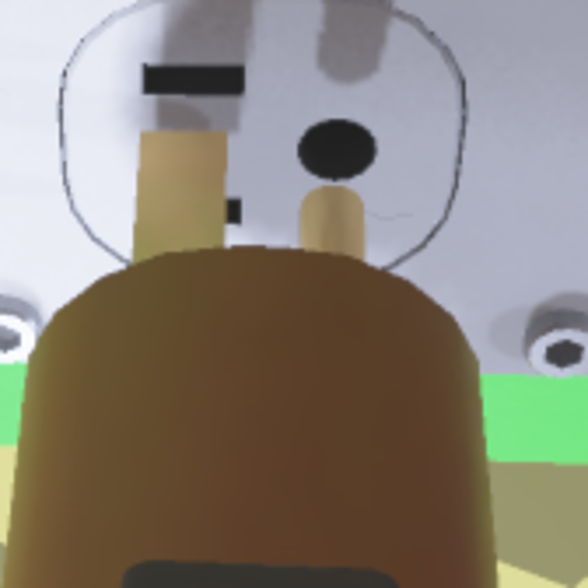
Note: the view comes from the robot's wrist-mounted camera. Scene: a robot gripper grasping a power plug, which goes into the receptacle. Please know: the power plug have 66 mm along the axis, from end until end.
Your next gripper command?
It's lined up and straight, so guide it straight in.

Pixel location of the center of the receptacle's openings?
(260, 148)

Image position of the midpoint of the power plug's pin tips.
(252, 204)

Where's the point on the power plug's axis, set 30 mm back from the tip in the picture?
(249, 509)

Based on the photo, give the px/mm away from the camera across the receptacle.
10.3

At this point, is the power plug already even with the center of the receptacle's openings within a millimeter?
no

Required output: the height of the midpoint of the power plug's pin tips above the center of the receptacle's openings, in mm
6.4 mm

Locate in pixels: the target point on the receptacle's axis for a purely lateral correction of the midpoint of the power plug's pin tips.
(258, 204)

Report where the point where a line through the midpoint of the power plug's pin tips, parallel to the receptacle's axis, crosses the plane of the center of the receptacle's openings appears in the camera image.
(255, 148)
